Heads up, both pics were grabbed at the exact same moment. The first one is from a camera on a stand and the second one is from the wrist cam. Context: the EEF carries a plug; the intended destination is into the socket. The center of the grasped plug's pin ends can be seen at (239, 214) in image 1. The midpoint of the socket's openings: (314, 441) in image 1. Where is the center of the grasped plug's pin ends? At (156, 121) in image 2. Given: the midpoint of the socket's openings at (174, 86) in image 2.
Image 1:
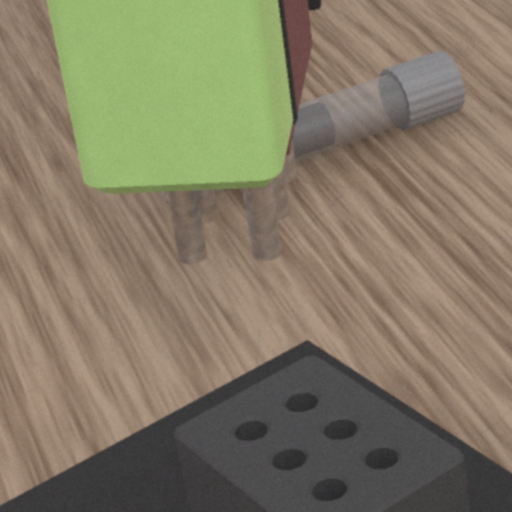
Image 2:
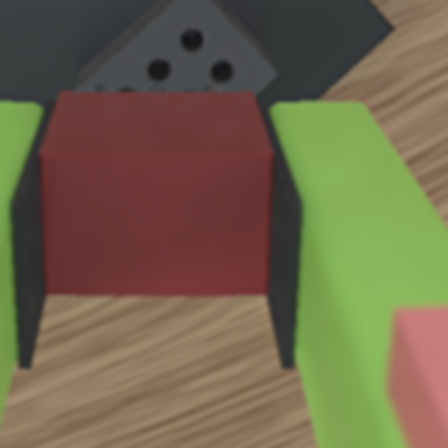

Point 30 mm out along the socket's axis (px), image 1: (283, 232)
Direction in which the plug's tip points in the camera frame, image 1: [0.10, 0.85, 0.51]
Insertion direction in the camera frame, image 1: [0.12, 0.86, 0.50]
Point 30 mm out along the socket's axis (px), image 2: (181, 135)
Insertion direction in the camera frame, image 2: [-0.02, -0.16, 0.99]
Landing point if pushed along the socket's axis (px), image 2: (153, 65)
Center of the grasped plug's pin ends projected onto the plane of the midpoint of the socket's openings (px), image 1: (280, 463)

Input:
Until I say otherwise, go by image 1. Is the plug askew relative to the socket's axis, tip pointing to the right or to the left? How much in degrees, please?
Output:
1° left

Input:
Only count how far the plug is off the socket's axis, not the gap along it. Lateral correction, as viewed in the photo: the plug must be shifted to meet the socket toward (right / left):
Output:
Right

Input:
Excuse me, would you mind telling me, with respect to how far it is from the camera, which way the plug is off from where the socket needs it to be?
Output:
Too near the camera

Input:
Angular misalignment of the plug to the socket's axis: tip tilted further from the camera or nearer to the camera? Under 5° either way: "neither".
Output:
neither

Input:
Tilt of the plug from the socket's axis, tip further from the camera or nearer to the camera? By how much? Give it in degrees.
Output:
1° further

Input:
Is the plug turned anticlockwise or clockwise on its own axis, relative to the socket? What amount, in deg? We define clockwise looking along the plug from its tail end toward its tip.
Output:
43° clockwise

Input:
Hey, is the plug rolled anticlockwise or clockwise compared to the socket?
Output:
Clockwise
